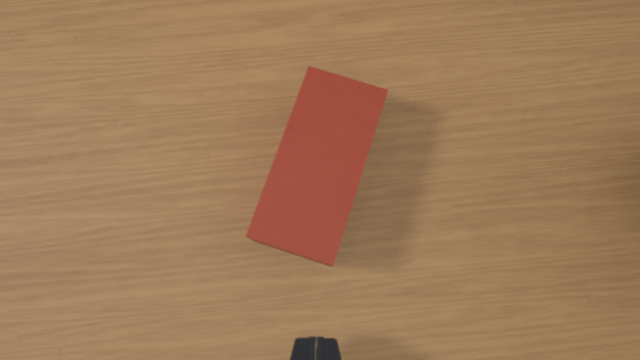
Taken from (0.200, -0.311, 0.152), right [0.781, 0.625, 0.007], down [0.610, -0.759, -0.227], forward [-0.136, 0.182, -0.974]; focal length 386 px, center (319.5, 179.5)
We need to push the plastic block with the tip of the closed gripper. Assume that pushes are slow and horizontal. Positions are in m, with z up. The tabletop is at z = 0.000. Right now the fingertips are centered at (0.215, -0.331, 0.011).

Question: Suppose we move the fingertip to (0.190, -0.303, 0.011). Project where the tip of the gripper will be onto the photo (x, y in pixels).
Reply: (310, 235)

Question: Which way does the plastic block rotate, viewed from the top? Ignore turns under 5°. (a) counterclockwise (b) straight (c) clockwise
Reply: b
